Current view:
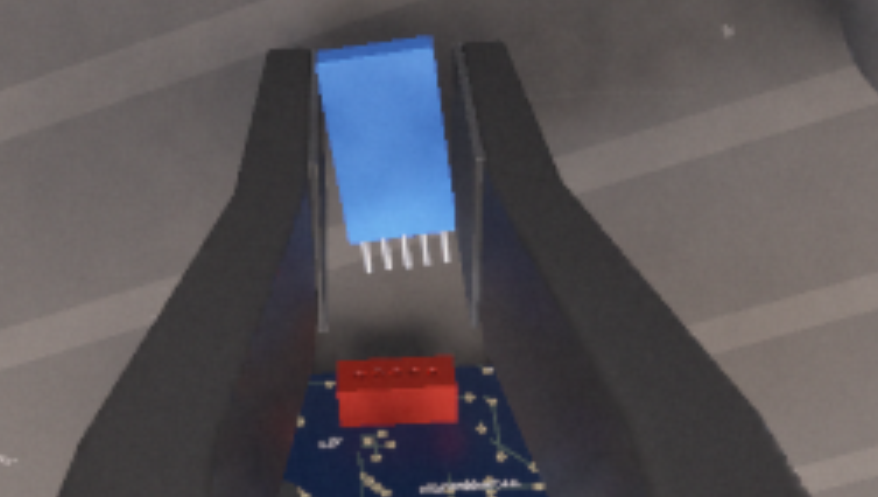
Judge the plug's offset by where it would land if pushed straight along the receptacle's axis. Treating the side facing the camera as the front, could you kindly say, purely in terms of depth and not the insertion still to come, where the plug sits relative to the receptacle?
In front of it

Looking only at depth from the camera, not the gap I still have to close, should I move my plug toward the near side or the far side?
Toward the far side.

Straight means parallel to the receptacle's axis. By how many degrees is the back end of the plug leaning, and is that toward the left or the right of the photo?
6°, toward the left.

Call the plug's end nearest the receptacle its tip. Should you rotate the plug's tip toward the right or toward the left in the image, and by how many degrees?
Toward the left, 6°

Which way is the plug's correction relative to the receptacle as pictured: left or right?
Left
